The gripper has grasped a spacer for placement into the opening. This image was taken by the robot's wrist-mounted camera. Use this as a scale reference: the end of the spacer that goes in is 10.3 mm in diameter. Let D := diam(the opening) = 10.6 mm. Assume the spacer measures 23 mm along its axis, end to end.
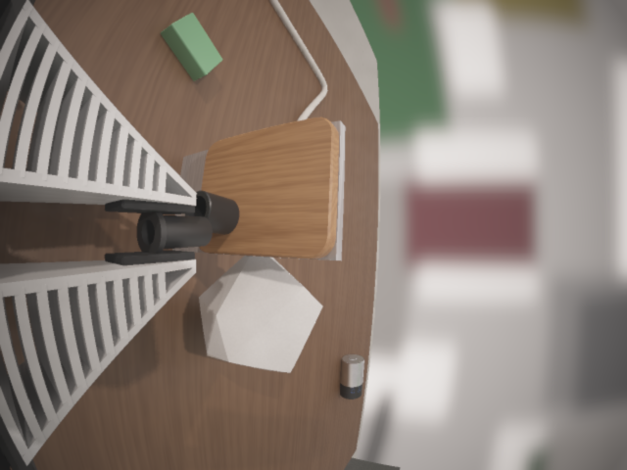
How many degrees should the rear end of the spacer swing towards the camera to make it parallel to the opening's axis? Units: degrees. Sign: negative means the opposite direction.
-4.0
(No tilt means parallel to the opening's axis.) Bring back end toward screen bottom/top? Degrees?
Toward screen top, 6.7°
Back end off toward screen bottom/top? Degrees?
Toward screen bottom, 6.7°
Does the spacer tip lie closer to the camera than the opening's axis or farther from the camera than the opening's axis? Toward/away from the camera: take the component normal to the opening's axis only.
Closer
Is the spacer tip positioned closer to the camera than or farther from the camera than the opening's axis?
Closer
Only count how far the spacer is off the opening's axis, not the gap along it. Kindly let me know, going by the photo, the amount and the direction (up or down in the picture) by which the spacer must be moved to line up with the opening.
Up, 7.2 mm
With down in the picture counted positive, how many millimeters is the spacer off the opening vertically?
7.2 mm
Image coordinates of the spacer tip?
[201, 231]
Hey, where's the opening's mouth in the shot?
[196, 209]
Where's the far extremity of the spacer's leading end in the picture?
[192, 229]
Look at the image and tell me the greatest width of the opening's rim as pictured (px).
29 px
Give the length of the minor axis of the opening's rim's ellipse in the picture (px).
18 px
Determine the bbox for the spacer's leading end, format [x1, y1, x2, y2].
[192, 216, 212, 246]
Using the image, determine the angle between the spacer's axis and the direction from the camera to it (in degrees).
46.2°
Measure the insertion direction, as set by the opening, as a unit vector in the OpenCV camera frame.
[0.44, 0.11, 0.89]
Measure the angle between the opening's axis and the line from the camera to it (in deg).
51.3°
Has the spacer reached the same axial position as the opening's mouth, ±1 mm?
Yes
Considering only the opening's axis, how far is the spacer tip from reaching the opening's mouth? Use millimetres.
0.9 mm
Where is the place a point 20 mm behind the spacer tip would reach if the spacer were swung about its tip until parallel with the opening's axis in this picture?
[153, 223]
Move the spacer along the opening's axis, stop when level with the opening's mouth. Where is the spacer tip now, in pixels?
[203, 231]
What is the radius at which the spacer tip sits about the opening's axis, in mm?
9.5 mm
